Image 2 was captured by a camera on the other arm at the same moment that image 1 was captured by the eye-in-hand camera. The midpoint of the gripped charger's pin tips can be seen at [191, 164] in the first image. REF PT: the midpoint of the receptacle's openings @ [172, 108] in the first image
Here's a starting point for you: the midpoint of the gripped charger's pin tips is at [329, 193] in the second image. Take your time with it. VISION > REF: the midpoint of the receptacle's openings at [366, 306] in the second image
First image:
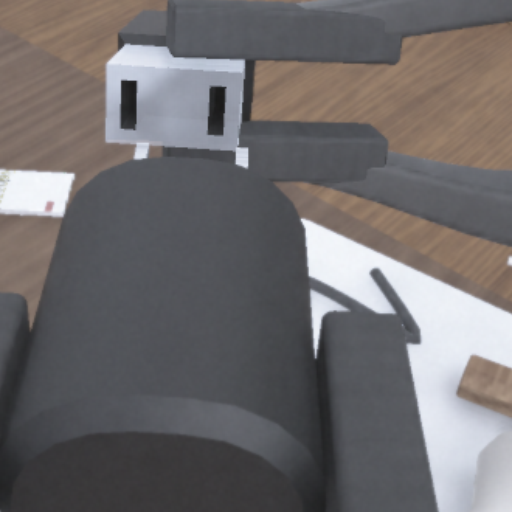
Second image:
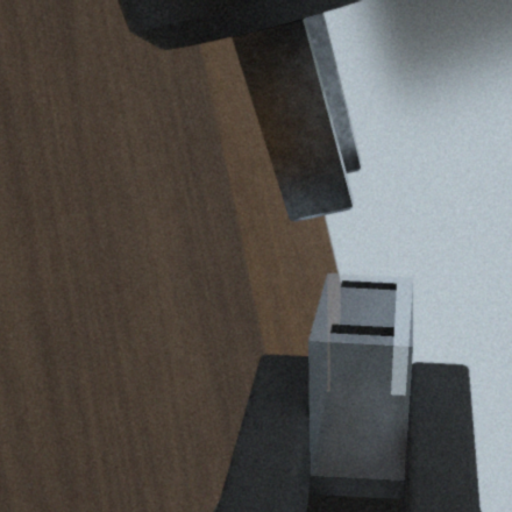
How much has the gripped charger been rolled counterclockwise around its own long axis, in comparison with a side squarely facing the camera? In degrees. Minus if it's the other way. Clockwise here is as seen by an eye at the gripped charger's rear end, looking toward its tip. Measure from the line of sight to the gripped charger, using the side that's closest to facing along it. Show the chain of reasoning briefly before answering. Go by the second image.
Across its tip, its midline runs from [300, 199] to [358, 187]
Square to the camera, that would run from [300, 201] to [358, 185]
So it's rolled about 11° clockwise
Answer: -11
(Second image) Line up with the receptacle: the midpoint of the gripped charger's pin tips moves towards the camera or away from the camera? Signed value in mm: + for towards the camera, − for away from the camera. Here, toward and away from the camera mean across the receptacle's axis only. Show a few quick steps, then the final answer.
The second image: tip at [329, 193], receptacle at [366, 306]
The first image: tip at [191, 164], receptacle at [172, 108]
Let g be the gap along the axis, d the offset away from the second image's camera, and s the offset to the right in the second image
s ≈ -4.3 mm
In the second image it looks 11.7 mm out along the axis: 0.91 g + 0.42 d + 0.01 s = 11.7
In the first image it looks 5.4 mm across the axis (right is positive): -0.89 d - 0.45 s = 5.4
Solving: g = 14.7 mm, d = -3.9 mm
Answer: -3.9
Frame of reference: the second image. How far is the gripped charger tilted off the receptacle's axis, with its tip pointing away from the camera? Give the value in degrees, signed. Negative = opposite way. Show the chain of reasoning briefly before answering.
If it were straight, the gripped charger would be seen about 74° from end-on
It's seen about 74° from end-on
Its rear end leans 74 - 74 = 0°
Answer: 0
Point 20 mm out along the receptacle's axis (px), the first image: [156, 142]
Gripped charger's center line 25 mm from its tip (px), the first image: [180, 284]
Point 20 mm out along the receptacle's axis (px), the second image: [371, 136]
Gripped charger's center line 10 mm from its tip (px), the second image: [302, 96]
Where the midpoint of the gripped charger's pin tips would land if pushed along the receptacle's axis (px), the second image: [329, 319]
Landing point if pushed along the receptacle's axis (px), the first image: [200, 137]
